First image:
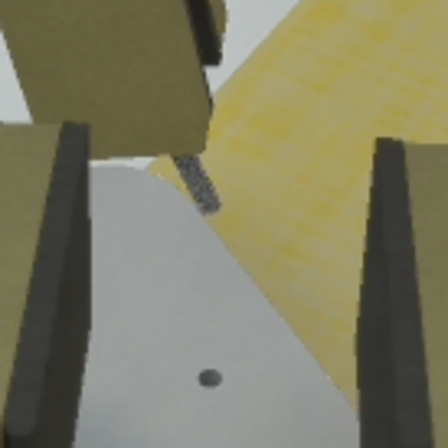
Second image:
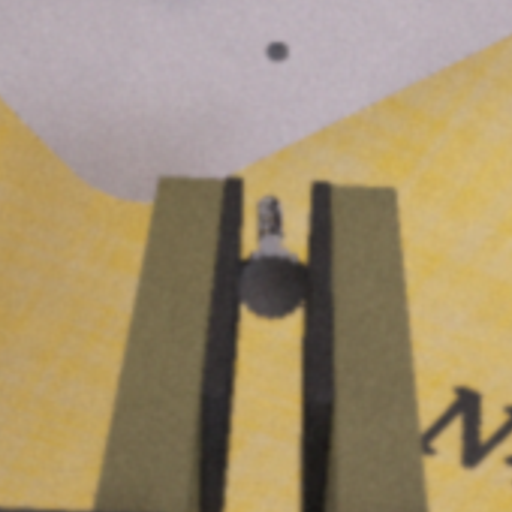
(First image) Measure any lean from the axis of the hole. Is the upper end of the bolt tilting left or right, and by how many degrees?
Left, 22 degrees
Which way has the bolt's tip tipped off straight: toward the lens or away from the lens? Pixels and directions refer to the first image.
Toward the lens, by 5°.
